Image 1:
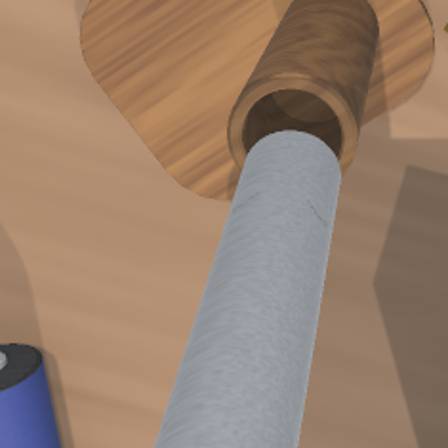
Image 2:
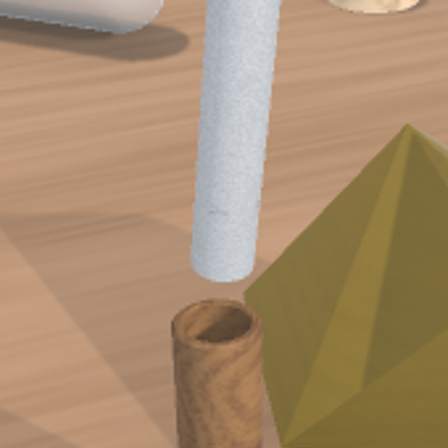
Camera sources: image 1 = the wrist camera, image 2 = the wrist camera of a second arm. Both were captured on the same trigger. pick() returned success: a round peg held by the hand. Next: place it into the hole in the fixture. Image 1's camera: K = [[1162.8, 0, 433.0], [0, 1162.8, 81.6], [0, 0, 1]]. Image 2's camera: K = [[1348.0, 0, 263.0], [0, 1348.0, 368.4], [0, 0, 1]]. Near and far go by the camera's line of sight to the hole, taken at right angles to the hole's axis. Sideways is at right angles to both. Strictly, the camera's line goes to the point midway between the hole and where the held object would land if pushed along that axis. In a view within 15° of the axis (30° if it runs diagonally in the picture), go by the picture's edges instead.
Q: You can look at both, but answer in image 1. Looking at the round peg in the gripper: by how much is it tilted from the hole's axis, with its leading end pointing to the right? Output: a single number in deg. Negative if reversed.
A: -3

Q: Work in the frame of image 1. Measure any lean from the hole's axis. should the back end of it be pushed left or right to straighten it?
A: left

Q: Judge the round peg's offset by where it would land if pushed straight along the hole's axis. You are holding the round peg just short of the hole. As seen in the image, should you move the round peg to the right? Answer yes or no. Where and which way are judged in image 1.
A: No

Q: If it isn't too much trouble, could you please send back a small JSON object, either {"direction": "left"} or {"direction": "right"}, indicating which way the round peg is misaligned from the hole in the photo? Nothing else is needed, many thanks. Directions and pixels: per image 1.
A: {"direction": "right"}

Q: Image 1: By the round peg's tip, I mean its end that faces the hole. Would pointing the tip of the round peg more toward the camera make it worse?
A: Yes

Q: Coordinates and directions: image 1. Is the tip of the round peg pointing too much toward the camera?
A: Yes
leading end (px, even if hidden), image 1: (293, 170)
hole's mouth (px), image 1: (291, 137)
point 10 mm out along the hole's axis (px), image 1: (277, 175)
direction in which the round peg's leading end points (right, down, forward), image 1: [0.01, -0.42, 0.91]
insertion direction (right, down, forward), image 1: [0.01, -0.29, 0.96]
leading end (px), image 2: (221, 265)
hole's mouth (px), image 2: (216, 321)
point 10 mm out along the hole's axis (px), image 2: (214, 260)
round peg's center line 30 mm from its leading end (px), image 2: (237, 70)
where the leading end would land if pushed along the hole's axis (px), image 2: (223, 318)
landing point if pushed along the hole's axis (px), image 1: (304, 138)

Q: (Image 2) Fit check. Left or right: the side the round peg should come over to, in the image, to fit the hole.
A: Left

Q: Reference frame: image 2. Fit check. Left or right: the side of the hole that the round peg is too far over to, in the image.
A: Right

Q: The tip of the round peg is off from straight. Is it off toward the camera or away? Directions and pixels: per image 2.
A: away

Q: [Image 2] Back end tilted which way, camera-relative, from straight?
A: Toward the camera.
